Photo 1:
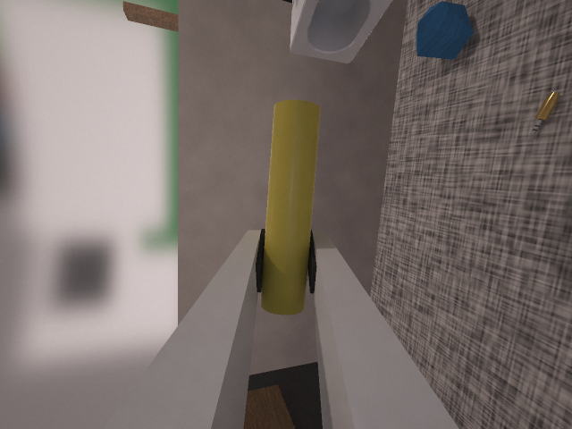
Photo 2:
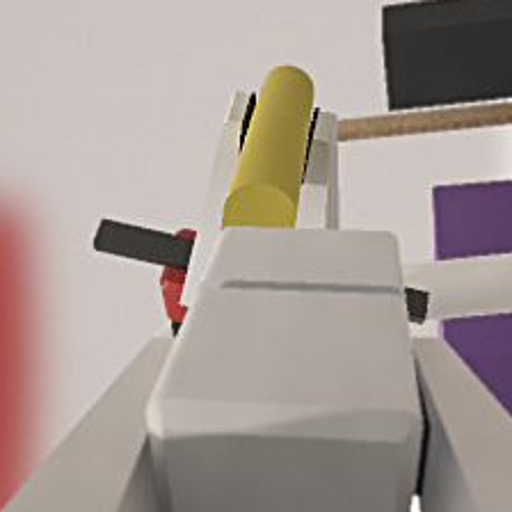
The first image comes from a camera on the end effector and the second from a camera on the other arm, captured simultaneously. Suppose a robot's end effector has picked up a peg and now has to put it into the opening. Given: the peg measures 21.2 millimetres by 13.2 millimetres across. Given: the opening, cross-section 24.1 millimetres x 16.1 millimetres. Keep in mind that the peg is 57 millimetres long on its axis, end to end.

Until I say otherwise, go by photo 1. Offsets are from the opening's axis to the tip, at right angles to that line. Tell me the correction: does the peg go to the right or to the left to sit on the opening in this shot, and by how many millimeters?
To the right, 11.0 millimeters
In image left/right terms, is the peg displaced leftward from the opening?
Yes
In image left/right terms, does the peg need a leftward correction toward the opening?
No
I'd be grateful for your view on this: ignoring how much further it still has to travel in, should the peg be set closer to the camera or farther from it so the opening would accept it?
farther
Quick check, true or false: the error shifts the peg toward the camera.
True
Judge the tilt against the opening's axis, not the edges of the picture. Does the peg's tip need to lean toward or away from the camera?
It needs to lean away from the camera.
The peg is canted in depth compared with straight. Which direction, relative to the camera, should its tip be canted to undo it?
Away from the camera
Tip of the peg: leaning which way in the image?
Right
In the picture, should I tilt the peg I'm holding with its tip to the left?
Yes
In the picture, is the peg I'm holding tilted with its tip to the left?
No
